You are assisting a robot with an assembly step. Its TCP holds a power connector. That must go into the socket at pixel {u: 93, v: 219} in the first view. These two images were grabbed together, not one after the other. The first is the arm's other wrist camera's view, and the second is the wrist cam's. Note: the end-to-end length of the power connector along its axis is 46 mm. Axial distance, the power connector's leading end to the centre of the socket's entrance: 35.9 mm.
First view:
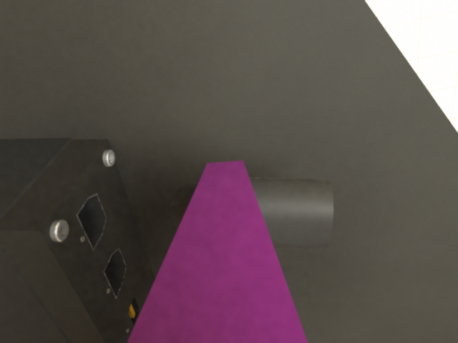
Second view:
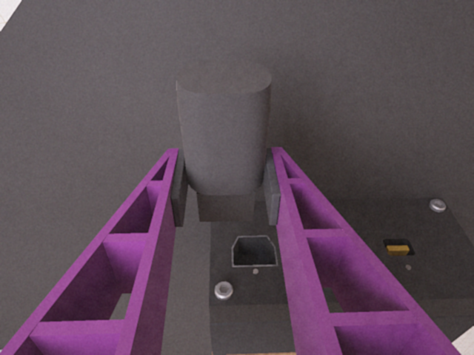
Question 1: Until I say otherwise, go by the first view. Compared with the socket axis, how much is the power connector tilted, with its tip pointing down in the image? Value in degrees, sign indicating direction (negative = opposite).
-1

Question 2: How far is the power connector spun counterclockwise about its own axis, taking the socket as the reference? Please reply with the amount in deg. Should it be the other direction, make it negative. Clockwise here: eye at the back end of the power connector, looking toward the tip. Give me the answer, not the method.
0

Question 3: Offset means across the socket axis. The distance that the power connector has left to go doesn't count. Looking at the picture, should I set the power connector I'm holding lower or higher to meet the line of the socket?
lower

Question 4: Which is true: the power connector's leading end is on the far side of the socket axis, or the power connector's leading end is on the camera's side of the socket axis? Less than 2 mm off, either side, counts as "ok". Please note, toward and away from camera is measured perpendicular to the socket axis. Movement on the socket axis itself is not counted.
Camera's side

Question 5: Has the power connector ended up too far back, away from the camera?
No
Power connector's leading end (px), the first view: [180, 210]
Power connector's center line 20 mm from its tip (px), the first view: [242, 212]
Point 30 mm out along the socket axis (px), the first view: [172, 220]
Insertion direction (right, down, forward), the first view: [-0.99, 0.00, 0.13]
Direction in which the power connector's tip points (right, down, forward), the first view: [-0.99, -0.01, 0.15]
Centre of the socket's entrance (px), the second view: [253, 250]
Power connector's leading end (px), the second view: [226, 205]
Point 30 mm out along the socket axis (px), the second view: [257, 202]
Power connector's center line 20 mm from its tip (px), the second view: [225, 160]
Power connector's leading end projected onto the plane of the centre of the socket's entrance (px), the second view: [227, 264]
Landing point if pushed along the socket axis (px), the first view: [75, 208]
